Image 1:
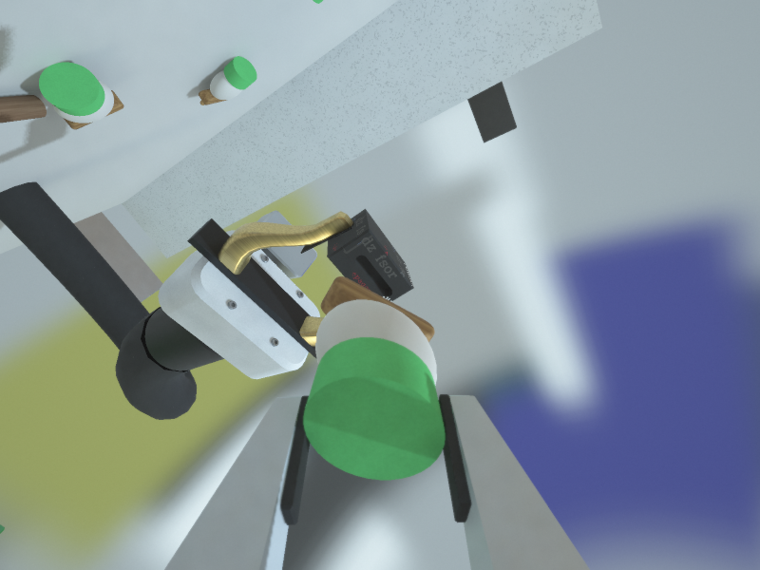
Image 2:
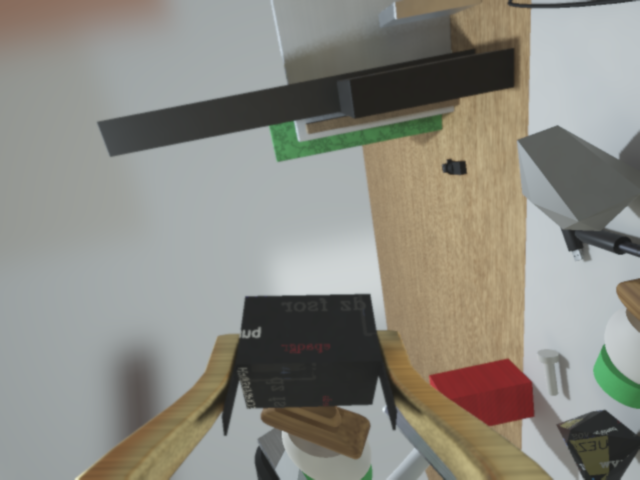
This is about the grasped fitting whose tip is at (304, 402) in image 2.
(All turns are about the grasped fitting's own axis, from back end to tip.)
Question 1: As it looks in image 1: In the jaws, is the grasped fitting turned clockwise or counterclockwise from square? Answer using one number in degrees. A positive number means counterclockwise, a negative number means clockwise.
-30.2
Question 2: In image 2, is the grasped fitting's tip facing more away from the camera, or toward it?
toward
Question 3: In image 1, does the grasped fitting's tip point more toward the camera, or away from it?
away
